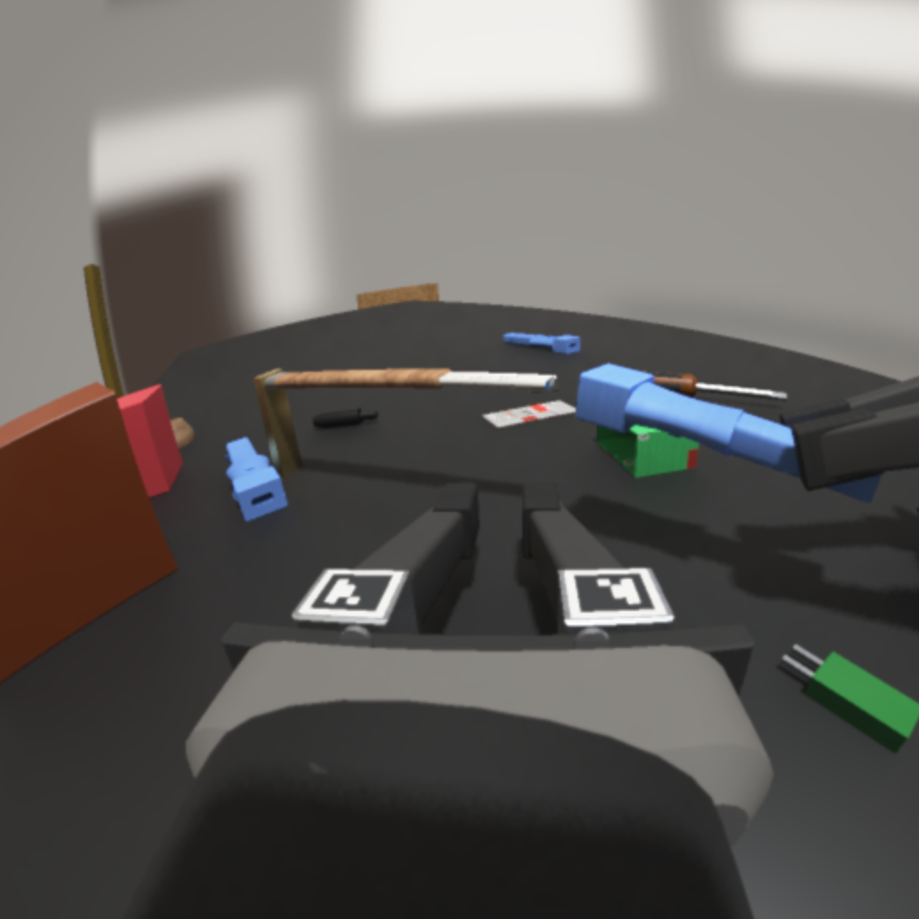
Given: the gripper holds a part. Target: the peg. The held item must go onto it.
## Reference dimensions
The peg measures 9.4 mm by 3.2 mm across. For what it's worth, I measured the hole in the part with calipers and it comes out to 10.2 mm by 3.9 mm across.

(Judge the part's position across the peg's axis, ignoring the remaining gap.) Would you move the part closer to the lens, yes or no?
No
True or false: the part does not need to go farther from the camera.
False
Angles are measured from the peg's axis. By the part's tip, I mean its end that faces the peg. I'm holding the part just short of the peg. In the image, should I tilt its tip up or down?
Down
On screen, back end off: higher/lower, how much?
Lower, 10°
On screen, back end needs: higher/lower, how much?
Higher, 10°
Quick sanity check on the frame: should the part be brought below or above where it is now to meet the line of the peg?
Above
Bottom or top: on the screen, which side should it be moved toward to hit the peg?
top
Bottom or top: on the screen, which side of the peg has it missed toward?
bottom
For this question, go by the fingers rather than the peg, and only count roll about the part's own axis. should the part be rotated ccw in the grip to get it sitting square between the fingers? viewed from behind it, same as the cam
no
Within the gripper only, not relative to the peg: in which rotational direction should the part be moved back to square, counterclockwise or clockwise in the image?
Clockwise
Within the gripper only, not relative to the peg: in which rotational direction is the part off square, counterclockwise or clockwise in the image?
Counterclockwise
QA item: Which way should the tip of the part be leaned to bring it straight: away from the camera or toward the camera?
The tip should be leaned 11° toward the camera.
